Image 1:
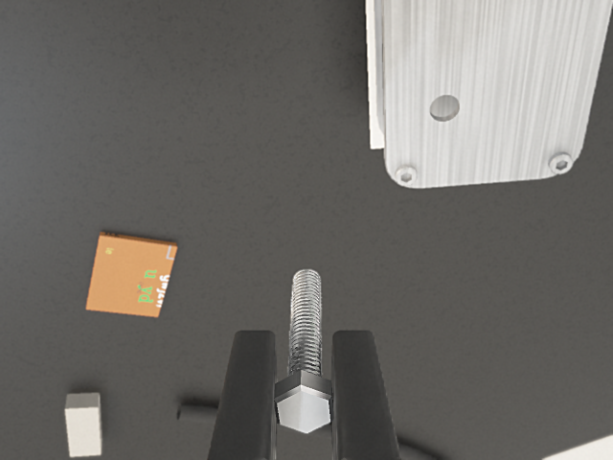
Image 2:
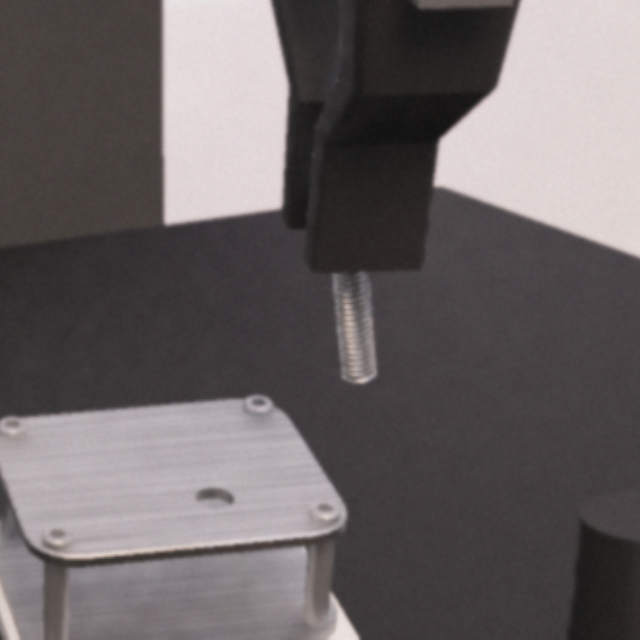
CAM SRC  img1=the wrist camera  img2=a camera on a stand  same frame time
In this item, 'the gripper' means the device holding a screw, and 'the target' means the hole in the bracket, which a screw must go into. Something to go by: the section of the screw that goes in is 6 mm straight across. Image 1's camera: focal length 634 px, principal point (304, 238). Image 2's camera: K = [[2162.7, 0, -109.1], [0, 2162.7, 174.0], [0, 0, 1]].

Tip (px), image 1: (306, 279)
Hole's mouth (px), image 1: (444, 108)
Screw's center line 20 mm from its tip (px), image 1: (305, 341)
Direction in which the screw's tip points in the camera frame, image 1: [0.02, -0.51, 0.86]
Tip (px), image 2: (359, 374)
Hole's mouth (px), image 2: (214, 498)
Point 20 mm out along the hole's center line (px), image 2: (220, 408)
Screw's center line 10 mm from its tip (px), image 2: (354, 324)
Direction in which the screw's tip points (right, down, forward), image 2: [0.16, 0.89, 0.42]
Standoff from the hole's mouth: 46 mm
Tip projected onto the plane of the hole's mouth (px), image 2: (338, 599)
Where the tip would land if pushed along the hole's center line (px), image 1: (306, 160)
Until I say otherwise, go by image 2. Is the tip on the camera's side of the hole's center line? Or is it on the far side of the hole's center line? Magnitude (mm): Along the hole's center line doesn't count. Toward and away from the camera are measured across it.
30 mm to the camera's side
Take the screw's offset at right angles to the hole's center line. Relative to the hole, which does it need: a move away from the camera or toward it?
away
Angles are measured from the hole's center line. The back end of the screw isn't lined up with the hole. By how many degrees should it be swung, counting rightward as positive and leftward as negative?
+8.6°
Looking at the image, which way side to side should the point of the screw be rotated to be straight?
Left
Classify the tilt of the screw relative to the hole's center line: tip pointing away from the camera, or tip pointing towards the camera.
Away
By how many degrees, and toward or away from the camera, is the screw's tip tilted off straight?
3.3 degrees, away from the camera.
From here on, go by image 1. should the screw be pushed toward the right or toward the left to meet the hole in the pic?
toward the right
